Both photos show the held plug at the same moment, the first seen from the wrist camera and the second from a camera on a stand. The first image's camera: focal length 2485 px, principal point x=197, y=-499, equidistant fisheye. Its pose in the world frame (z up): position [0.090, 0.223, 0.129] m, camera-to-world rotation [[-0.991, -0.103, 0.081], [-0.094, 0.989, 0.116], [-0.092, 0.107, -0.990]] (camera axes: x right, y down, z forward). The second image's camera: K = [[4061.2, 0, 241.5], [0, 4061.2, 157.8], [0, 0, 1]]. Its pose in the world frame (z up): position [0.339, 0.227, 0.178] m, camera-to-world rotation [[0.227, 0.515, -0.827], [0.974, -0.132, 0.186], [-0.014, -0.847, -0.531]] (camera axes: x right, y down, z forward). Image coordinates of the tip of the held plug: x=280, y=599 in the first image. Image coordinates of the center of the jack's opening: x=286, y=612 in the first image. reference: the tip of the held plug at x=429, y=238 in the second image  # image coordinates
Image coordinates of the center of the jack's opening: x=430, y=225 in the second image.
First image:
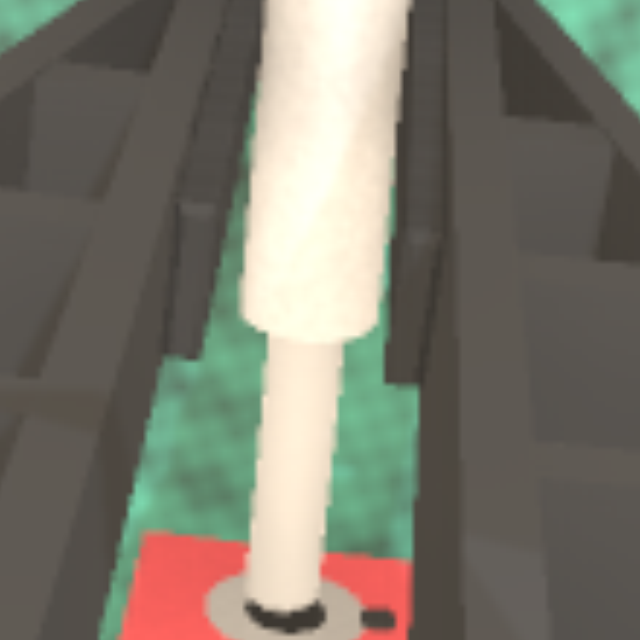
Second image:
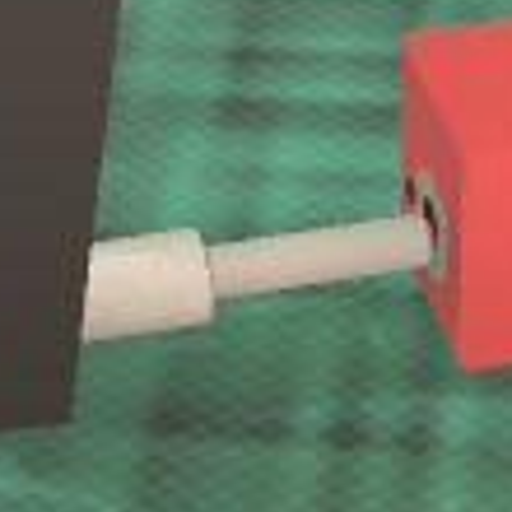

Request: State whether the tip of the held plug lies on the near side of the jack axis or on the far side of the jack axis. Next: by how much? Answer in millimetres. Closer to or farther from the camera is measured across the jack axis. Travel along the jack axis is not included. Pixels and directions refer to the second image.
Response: 0 mm
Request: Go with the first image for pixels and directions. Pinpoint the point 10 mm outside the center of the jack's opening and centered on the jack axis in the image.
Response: x=306, y=457
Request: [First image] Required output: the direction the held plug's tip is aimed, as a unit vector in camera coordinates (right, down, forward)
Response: [-0.07, 0.99, 0.11]
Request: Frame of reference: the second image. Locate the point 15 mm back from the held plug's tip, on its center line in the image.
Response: x=238, y=268
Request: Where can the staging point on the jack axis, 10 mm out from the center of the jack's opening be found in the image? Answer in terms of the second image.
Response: x=303, y=243
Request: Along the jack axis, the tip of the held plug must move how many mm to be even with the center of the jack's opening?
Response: 0 mm
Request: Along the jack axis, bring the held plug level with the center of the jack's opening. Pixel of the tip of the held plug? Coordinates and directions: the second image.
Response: x=431, y=238
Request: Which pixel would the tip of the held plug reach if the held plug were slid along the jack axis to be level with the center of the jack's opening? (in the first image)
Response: x=280, y=602
